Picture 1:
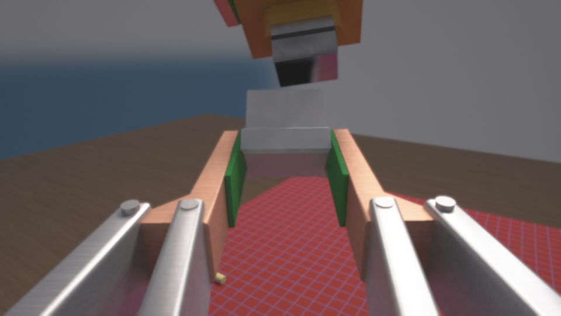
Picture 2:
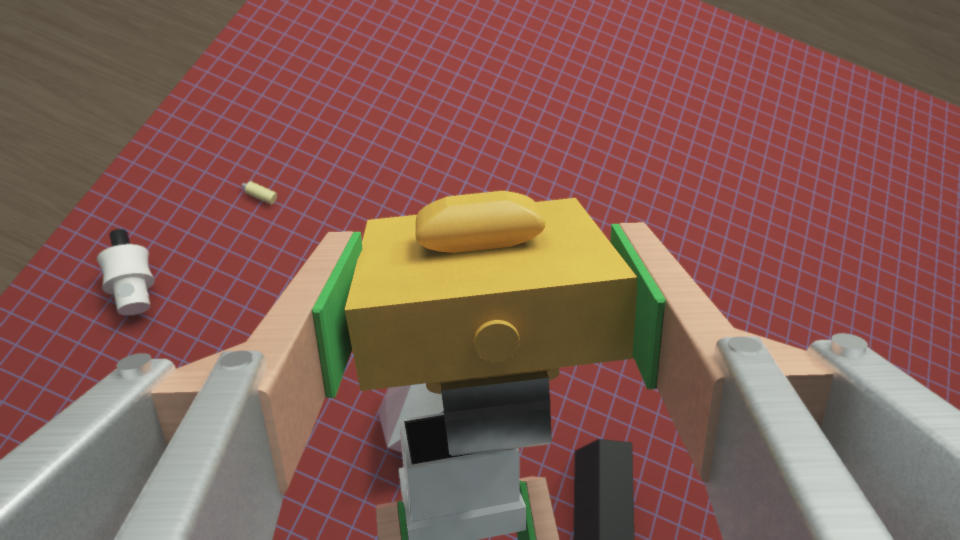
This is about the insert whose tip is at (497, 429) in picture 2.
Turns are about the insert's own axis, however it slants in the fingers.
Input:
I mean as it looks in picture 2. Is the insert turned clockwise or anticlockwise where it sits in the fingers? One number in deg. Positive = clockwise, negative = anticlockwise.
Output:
-5

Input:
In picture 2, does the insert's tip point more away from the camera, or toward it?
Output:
away
